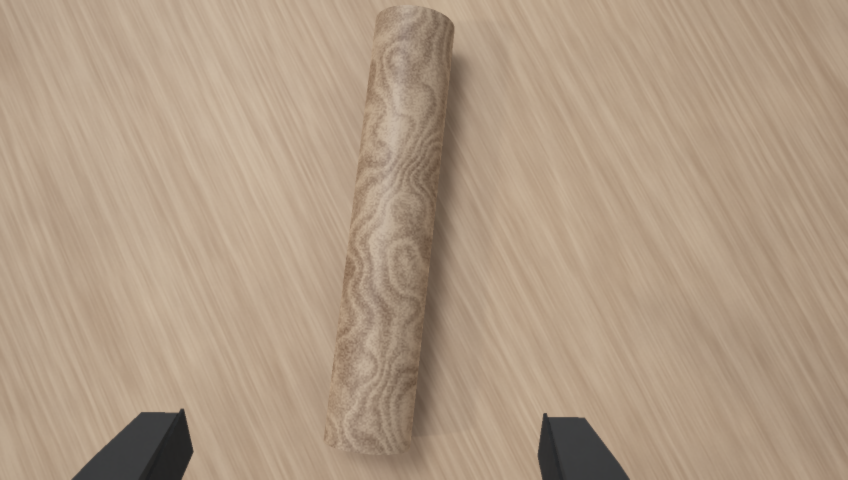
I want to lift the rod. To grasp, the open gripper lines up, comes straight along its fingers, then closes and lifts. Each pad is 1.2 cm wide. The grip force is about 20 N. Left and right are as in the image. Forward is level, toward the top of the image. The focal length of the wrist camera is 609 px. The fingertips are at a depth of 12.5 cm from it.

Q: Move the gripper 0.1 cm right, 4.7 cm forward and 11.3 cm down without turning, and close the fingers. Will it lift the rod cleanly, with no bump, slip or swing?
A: Yes.

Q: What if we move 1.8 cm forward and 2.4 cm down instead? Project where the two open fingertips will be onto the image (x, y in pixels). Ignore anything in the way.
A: (228, 337) and (519, 341)

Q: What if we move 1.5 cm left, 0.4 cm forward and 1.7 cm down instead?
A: (153, 398) and (461, 401)
